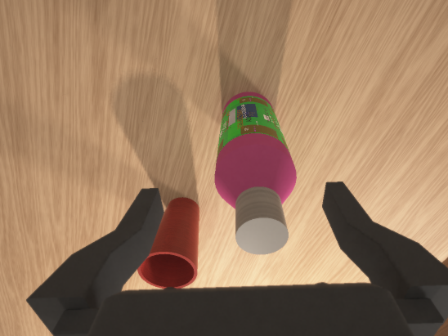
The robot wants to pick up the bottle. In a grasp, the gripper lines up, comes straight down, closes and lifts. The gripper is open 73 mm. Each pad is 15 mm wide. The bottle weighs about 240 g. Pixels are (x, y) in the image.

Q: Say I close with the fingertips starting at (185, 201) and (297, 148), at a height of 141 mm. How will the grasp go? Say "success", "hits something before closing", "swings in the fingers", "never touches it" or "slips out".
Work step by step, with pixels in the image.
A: Way in: clear.
Between the pads: nothing. They close 4 mm to the side of it.
Answer: never touches it
